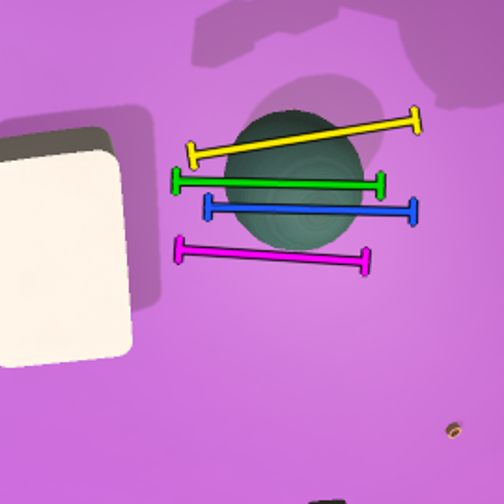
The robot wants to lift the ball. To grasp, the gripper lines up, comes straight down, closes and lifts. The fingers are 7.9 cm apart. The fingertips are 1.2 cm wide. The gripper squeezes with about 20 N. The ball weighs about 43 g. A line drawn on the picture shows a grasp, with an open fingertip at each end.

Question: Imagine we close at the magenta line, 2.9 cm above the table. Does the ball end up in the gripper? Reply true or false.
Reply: false
